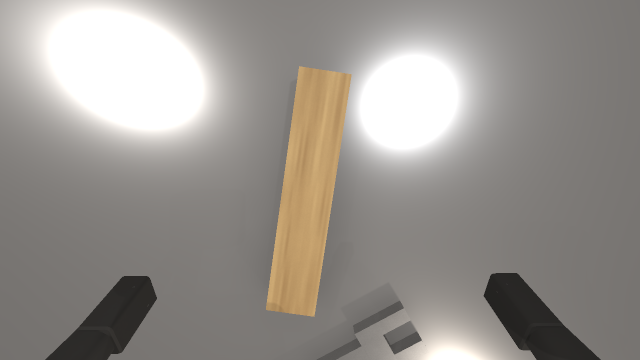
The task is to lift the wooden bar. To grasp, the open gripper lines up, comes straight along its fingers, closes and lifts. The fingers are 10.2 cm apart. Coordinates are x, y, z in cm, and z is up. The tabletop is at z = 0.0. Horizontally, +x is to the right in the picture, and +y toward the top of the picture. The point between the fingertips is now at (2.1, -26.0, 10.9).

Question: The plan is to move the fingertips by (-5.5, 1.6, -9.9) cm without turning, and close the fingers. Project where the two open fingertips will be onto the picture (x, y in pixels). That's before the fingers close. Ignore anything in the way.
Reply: (159, 192) and (313, 191)

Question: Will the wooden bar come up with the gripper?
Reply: No
